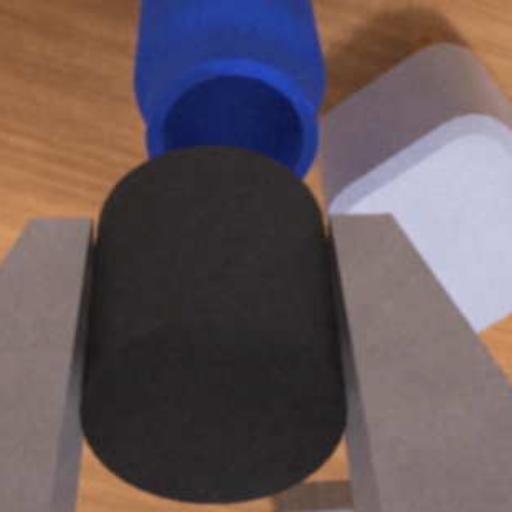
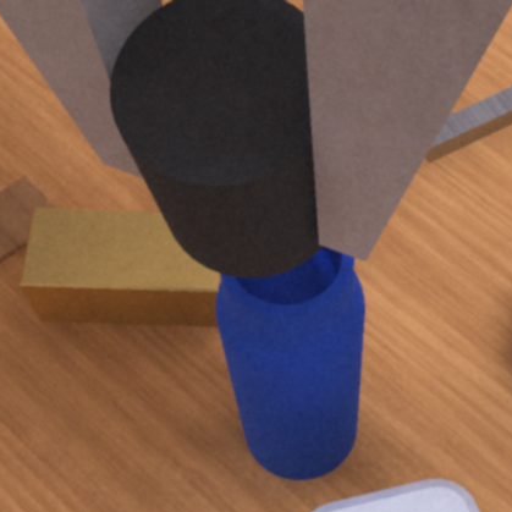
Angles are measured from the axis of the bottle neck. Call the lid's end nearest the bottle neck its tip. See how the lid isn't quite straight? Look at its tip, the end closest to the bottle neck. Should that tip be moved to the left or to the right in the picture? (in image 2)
Left
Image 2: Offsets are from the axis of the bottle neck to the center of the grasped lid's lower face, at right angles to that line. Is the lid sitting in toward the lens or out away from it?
in
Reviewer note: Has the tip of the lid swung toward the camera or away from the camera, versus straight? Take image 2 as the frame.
The tip has swung 7° away from the camera.
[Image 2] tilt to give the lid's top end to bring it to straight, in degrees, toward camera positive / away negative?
-7°
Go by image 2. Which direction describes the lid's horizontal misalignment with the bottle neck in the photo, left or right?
Left
